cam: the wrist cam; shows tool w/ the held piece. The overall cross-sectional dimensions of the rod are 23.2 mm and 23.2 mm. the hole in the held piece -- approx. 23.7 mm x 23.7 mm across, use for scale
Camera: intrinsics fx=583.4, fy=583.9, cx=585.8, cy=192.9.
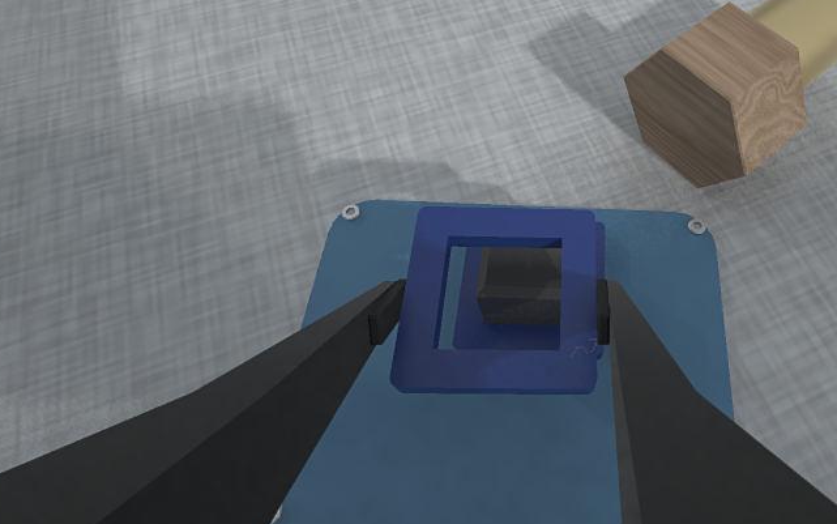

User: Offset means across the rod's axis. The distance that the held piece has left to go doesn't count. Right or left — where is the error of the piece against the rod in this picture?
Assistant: Left
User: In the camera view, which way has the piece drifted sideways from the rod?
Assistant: To the left
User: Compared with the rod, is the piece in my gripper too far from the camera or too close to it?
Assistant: It's too close to the camera.
